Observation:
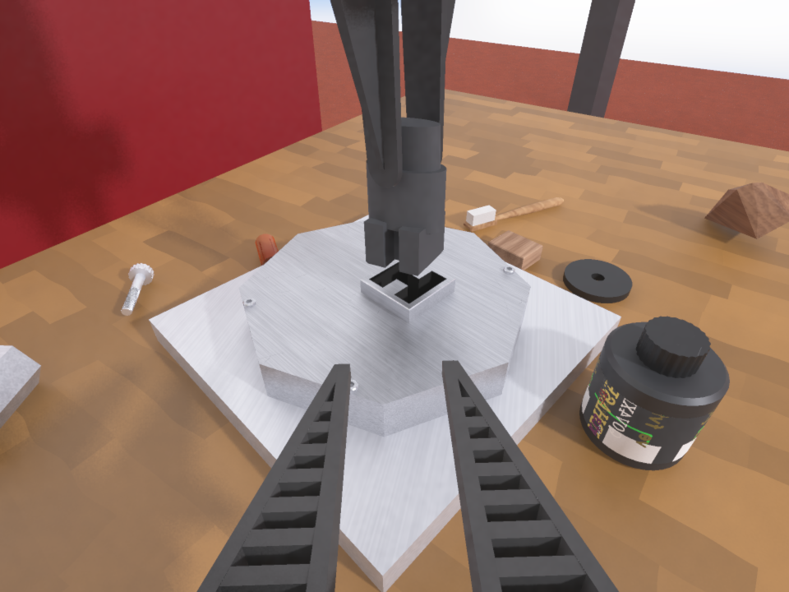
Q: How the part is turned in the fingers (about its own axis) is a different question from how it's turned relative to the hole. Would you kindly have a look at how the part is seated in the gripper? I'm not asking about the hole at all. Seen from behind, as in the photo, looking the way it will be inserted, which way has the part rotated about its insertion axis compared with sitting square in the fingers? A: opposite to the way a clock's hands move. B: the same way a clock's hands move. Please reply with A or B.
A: A
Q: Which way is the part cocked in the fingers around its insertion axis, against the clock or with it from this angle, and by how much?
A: Against the clock, 16°
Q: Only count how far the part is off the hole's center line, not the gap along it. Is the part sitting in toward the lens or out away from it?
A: in
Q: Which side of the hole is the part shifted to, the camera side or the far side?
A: The camera side, 1.6 mm.
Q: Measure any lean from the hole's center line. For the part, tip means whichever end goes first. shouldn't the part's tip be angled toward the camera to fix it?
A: no
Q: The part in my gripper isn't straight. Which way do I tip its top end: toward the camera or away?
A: Toward the camera.
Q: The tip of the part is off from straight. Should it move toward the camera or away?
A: away
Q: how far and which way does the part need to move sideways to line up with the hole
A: 1.4 mm right
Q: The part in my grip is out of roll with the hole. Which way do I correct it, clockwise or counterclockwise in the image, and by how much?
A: Clockwise, by 16°.
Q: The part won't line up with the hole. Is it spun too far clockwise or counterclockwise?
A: It's spun 16° too far counterclockwise.
